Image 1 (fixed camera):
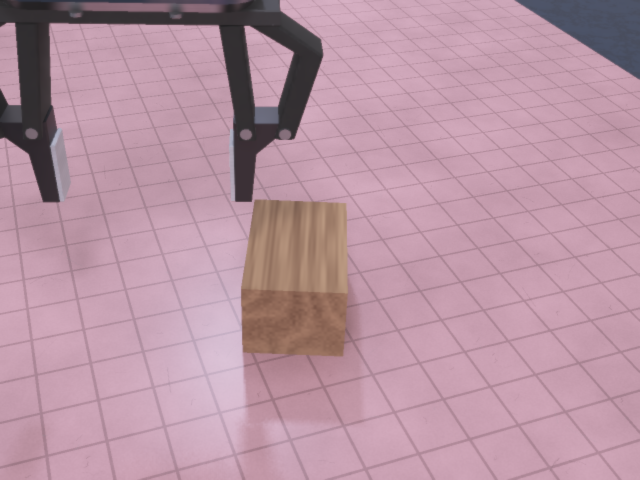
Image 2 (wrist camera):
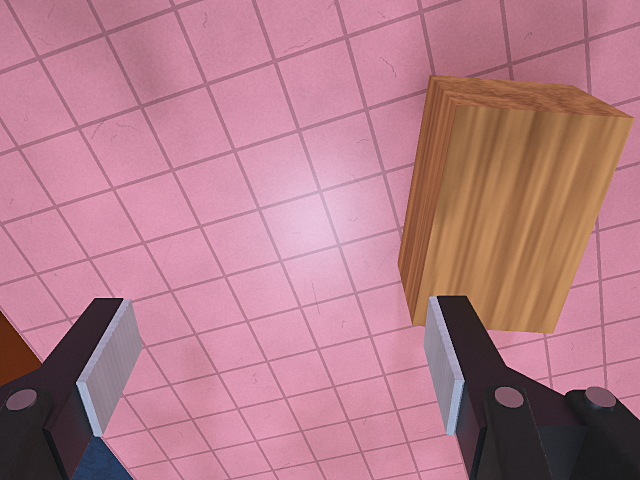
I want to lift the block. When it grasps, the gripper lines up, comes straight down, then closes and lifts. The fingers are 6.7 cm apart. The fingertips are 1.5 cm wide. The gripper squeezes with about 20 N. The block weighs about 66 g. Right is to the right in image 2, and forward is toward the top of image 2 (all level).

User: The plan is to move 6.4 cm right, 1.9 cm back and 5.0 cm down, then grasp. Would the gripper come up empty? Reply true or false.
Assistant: false
